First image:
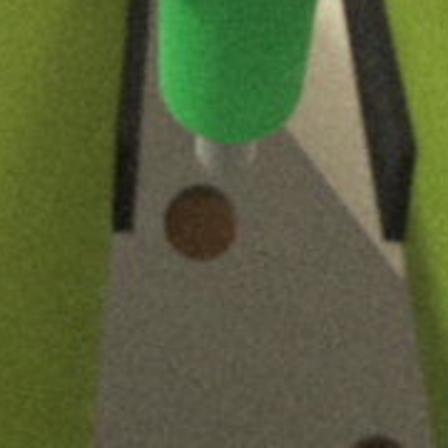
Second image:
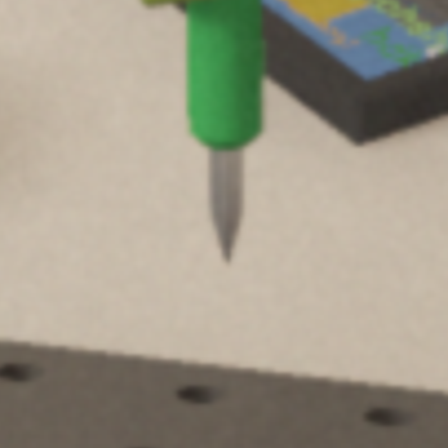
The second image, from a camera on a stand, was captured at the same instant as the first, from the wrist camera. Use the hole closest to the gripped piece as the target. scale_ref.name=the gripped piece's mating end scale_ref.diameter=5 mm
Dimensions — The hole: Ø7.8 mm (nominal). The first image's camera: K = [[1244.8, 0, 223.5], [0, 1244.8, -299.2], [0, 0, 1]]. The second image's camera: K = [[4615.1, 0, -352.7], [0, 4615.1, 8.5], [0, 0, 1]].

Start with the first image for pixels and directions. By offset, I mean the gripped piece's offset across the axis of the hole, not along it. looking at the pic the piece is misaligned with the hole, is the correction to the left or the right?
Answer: to the left
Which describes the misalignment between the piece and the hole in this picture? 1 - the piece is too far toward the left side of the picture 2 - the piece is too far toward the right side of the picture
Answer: 2
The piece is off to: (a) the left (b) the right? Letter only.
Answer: b
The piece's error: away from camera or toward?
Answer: Toward the camera.
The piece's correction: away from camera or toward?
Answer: Away from the camera.
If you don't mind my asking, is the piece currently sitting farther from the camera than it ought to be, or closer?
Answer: closer
